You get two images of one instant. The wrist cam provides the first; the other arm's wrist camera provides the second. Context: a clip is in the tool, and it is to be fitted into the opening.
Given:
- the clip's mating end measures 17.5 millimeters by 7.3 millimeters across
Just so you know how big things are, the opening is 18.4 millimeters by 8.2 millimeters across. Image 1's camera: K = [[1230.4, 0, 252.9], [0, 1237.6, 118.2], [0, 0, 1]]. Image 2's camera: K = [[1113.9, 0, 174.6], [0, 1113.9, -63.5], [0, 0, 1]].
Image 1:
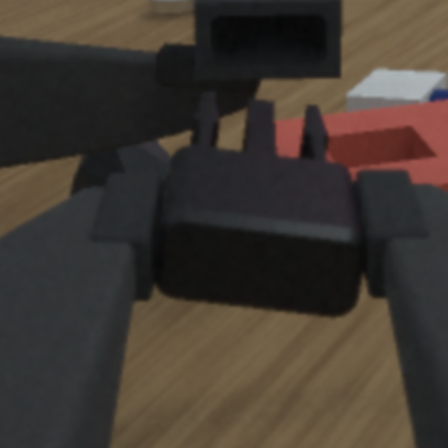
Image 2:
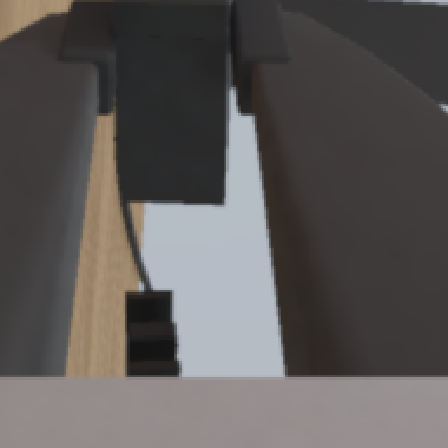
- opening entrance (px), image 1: [268, 40]
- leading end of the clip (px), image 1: [257, 123]
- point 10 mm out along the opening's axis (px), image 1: [272, 56]
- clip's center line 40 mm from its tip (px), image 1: [259, 250]
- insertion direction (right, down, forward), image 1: [-0.04, -0.30, 0.95]
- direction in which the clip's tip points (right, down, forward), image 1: [0.00, -0.33, 0.94]
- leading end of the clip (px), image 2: [151, 328]
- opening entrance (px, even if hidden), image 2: [179, 148]
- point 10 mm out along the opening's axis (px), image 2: [179, 206]
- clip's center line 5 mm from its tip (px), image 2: [151, 354]
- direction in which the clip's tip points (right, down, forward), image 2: [0.02, -0.91, -0.42]
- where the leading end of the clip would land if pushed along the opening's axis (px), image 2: [147, 162]
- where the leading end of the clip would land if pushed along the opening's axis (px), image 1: [249, 65]
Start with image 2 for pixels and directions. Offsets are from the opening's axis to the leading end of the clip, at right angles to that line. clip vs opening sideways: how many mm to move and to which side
4.3 mm, right
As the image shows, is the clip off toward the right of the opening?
No
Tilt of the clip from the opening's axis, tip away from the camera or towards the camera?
away
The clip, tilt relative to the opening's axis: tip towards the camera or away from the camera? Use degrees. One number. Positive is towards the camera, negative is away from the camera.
-2
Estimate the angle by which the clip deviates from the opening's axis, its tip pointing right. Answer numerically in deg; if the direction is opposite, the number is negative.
+2
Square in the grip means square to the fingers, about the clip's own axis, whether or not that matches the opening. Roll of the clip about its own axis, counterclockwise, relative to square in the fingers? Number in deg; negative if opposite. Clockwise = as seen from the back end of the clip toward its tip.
-8
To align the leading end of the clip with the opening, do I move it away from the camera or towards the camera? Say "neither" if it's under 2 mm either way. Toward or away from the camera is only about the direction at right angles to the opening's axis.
away
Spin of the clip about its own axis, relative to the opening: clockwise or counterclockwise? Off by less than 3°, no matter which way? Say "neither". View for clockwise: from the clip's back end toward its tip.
clockwise
